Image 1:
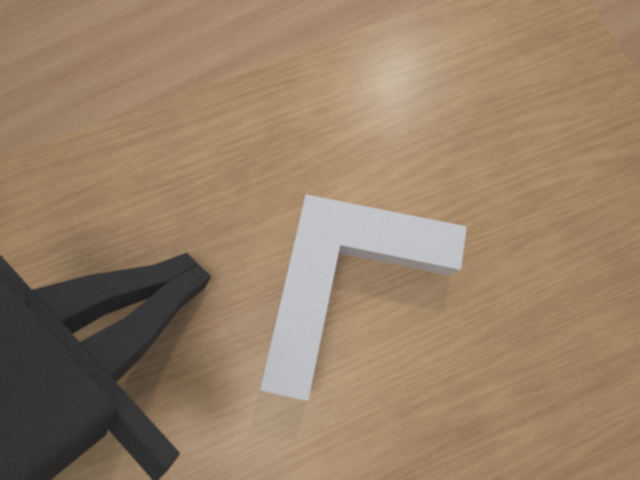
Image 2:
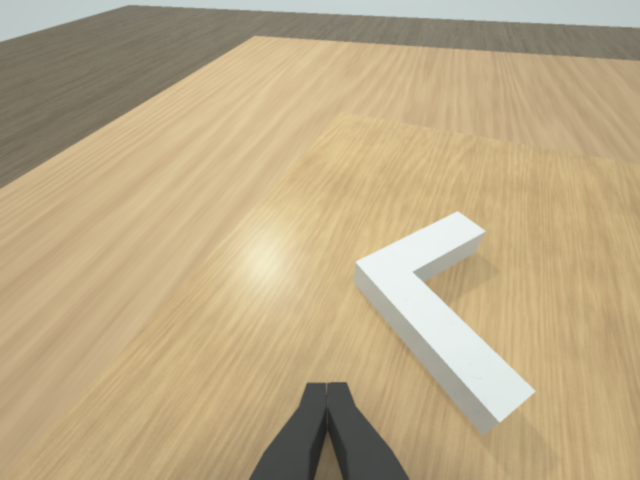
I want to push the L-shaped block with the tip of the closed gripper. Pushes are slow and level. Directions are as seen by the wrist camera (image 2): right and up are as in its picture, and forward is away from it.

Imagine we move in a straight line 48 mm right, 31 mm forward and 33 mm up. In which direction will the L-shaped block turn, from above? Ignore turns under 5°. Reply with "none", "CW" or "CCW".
none

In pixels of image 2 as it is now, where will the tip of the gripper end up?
[419, 300]
